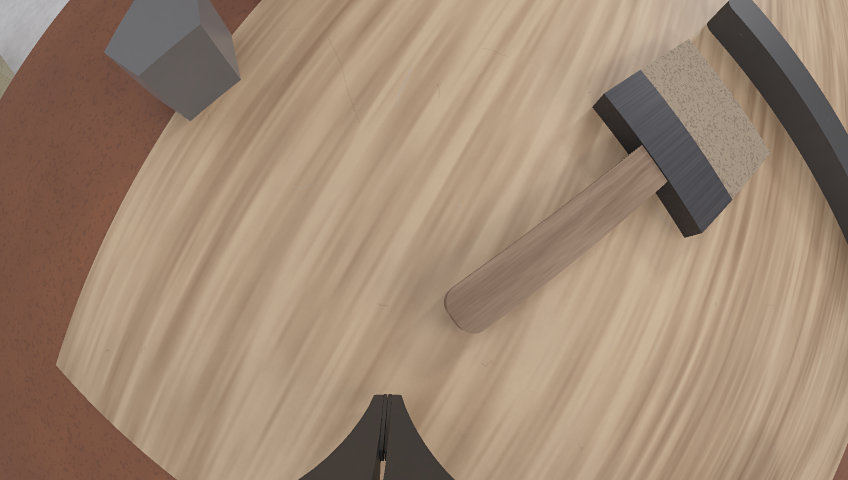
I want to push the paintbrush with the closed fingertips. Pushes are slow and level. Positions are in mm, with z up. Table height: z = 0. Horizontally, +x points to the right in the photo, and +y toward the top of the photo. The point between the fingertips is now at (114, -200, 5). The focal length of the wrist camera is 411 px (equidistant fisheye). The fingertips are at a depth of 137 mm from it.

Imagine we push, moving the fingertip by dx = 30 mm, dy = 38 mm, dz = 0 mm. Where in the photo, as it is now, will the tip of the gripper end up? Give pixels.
(472, 292)

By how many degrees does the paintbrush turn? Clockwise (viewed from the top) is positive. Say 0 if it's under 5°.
0

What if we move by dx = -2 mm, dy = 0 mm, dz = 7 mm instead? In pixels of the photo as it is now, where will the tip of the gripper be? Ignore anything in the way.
(382, 403)

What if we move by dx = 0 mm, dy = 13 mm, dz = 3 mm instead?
(387, 364)
